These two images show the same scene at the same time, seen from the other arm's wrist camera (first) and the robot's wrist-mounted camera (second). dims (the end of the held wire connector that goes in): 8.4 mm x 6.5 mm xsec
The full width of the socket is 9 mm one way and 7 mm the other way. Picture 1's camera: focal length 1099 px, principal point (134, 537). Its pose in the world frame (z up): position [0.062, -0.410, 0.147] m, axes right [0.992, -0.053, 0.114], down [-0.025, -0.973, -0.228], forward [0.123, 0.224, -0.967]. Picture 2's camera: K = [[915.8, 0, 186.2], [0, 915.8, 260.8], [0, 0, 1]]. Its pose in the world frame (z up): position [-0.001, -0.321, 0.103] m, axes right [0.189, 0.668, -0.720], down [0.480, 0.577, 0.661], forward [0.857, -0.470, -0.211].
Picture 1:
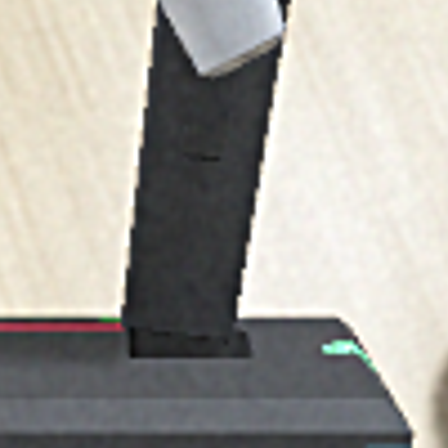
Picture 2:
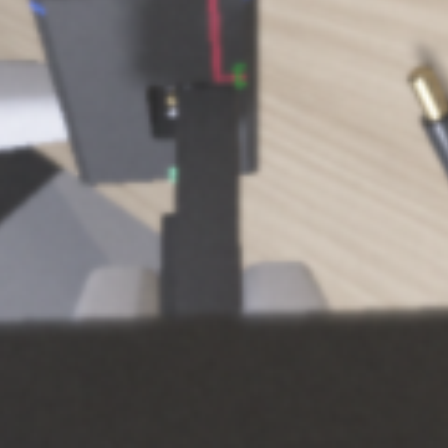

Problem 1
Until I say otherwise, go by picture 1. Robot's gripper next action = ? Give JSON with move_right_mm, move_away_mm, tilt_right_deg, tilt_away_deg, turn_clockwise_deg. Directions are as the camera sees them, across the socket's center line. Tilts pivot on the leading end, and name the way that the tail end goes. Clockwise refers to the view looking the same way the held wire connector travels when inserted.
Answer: {"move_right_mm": 1.0, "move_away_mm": -2.9, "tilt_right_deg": -7, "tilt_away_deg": 2, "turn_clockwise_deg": -2}
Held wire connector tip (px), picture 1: (176, 322)
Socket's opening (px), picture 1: (189, 343)
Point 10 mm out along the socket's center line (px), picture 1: (192, 204)
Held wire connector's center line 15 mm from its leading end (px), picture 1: (205, 114)
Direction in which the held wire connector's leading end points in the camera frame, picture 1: [-0.11, 0.86, 0.50]
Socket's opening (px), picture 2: (181, 112)
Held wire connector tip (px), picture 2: (208, 110)
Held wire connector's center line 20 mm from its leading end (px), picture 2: (208, 282)
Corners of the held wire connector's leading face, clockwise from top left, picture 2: (175, 87), (239, 86), (238, 131), (179, 132)
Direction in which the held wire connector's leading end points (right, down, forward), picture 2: [0.01, -0.91, 0.42]
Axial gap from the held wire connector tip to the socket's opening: 1 mm
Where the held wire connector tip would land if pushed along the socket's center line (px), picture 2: (207, 105)
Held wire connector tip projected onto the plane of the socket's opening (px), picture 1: (176, 331)

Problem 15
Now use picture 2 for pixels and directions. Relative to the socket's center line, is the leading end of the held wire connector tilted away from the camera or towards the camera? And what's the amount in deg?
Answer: Towards, 7 degrees

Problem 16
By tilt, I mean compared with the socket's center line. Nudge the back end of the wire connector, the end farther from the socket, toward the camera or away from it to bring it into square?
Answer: Toward the camera

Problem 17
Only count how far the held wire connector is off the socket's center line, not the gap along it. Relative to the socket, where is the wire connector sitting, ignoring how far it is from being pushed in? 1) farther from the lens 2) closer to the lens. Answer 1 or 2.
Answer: 2

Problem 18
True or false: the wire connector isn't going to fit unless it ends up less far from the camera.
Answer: False
